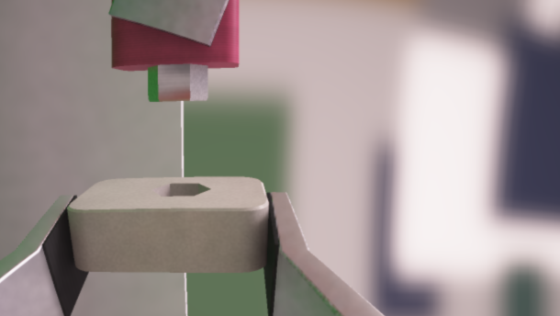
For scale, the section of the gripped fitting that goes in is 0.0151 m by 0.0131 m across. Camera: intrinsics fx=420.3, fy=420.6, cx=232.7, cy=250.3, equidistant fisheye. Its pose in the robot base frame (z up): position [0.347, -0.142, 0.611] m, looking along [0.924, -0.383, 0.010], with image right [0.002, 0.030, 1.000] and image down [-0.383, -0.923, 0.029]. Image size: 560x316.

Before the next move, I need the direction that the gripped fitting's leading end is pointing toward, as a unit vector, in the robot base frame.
[-0.03, -1.00, 0.03]
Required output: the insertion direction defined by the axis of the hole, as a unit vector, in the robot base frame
[0.00, -1.00, 0.03]
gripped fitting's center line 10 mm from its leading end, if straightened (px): [177, 61]
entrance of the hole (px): [181, 189]
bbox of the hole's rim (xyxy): [152, 183, 209, 196]
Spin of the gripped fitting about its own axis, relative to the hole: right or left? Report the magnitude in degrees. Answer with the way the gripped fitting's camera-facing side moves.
0.0 degrees
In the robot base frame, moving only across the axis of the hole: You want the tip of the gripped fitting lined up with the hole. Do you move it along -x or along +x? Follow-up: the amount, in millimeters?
3 mm +x
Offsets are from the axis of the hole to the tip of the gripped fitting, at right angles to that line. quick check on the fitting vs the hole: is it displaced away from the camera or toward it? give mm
toward the camera, 3 mm
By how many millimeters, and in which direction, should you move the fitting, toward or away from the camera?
3 mm away from the camera
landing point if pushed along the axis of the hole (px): [180, 192]
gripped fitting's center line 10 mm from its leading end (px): [177, 61]
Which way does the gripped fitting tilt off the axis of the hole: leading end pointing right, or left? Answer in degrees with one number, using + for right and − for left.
-0.4
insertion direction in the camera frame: [0.00, 0.92, 0.38]
